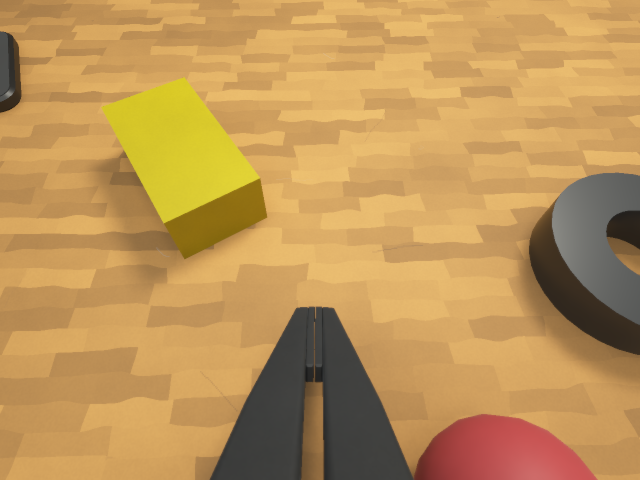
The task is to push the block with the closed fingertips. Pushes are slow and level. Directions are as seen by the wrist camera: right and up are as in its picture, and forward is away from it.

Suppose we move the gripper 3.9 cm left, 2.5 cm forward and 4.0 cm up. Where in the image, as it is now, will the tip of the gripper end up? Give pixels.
(219, 203)

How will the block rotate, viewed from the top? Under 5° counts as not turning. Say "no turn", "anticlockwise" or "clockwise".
no turn
